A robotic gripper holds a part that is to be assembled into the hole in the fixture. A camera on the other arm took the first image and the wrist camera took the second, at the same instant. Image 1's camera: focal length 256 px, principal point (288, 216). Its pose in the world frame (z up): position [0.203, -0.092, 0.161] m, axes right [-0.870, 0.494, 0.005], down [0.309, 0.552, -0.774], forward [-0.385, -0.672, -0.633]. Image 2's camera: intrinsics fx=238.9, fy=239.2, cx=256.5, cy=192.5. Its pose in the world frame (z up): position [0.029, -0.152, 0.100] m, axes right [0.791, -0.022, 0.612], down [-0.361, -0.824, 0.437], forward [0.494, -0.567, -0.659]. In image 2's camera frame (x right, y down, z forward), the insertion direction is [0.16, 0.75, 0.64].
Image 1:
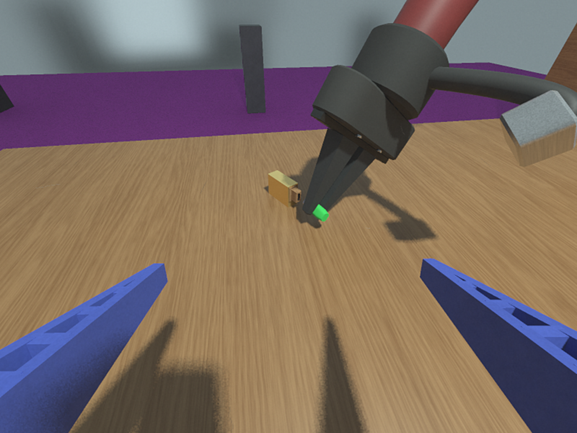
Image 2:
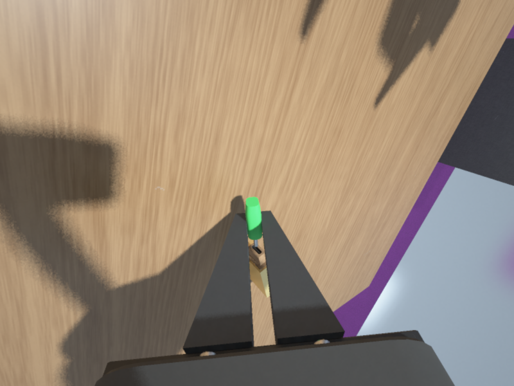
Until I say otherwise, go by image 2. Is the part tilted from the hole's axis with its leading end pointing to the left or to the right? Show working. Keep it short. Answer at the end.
Leading end at (255, 241)
30 mm back along its center line: (252, 203)
If it were straight, that would be at (246, 206)
The difference has a component of 6.3 px to the right
At about 1.88 px/mm, that's 6.3 / 1.88 = 3.4 mm
Its back end leans asin(3.4 / 30) = 7° that way, so its leading end points to the left
Answer: left

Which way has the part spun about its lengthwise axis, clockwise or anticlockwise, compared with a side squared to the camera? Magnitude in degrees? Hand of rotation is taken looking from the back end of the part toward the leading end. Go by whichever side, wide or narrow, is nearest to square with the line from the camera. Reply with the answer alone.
0°

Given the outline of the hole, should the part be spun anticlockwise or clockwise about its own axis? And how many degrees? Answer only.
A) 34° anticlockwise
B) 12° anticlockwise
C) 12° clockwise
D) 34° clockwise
A

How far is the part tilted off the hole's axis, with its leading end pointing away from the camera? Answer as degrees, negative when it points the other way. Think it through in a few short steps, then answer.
If it were straight, the part would be seen about 39° from end-on
It's seen about 42° from end-on
Its back end leans 42 - 39 = 3° further from the camera, so its leading end points nearer to the camera
Answer: -3
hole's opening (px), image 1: (298, 197)
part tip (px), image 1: (304, 200)
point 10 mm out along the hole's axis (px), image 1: (305, 201)
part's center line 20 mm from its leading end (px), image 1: (317, 210)
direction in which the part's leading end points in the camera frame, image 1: [-0.53, -0.54, 0.65]
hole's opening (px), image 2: (256, 249)
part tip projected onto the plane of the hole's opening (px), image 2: (258, 250)
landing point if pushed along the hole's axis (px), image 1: (298, 195)
